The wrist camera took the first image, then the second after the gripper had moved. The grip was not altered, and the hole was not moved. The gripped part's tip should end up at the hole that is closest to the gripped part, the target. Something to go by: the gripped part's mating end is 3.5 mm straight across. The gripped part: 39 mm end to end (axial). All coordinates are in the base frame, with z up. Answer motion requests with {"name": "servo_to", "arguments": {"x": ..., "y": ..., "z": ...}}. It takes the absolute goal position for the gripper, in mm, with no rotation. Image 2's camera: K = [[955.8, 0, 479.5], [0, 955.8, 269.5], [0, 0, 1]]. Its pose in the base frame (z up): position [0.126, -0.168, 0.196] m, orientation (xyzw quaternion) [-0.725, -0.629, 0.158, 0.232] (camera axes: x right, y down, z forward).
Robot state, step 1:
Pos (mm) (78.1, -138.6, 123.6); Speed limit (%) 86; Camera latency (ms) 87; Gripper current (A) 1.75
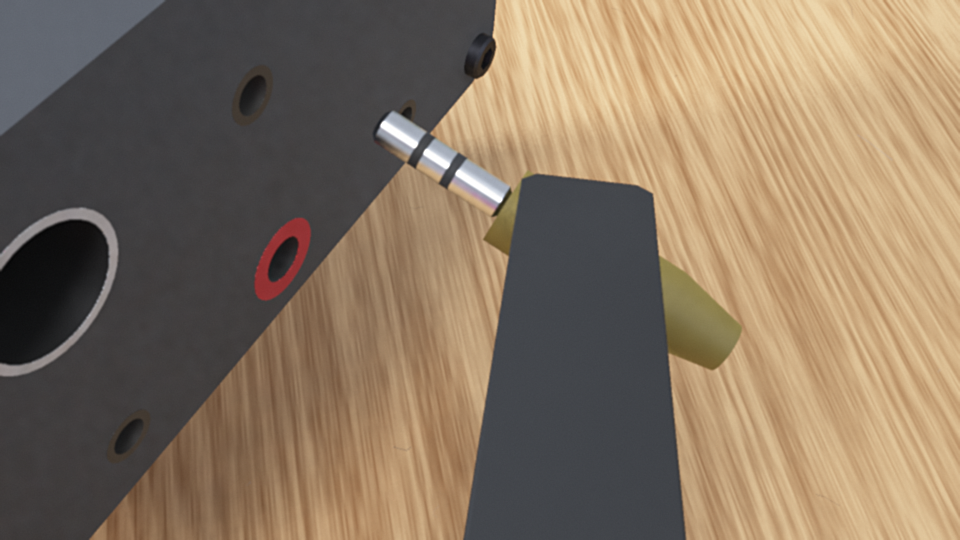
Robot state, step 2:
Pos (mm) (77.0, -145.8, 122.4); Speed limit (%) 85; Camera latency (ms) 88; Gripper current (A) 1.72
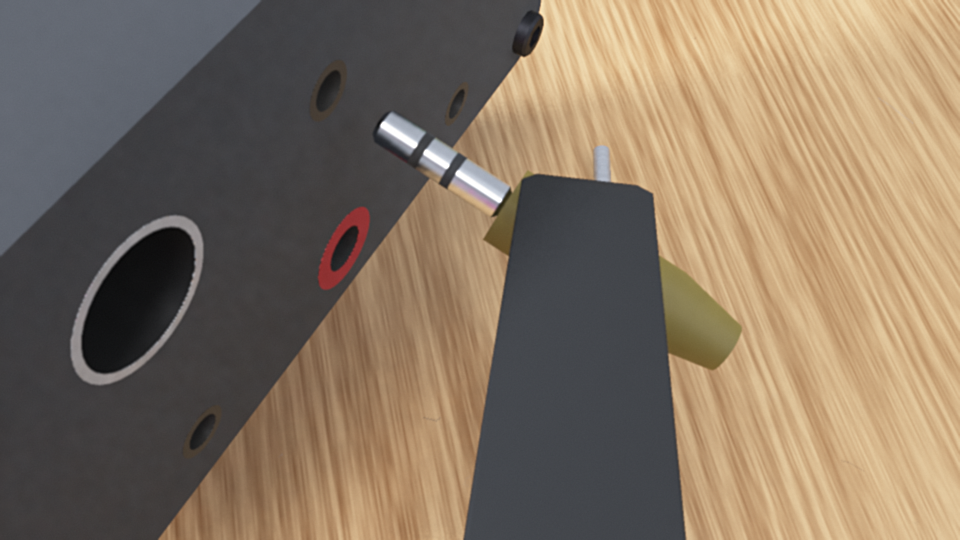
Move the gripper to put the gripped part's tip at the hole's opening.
{"name": "servo_to", "arguments": {"x": 74.8, "y": -150.2, "z": 124.9}}
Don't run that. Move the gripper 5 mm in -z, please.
{"name": "servo_to", "arguments": {"x": 77.0, "y": -145.8, "z": 117.4}}
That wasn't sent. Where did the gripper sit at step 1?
(78.1, -138.6, 123.6)
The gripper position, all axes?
(77.0, -145.8, 122.4)
